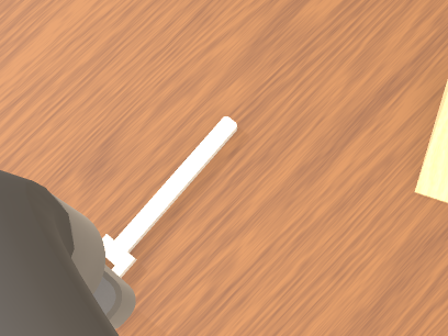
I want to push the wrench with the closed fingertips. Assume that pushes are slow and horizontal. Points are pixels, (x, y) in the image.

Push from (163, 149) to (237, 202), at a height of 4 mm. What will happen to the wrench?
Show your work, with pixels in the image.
In the image, it goes mostly right.
The center of mass is at (158, 204).
The push's line passes above the center of mass.
Pushing right, above the center of mass, turns it clockwise.
Answer: It slides, and turns clockwise by about 35° (seen from above).
